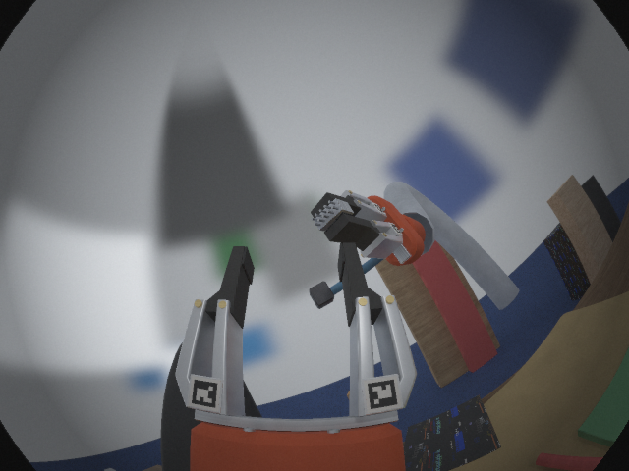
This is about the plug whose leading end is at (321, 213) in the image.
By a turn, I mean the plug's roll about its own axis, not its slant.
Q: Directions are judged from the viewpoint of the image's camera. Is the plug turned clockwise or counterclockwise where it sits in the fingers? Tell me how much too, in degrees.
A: Clockwise, 6 degrees
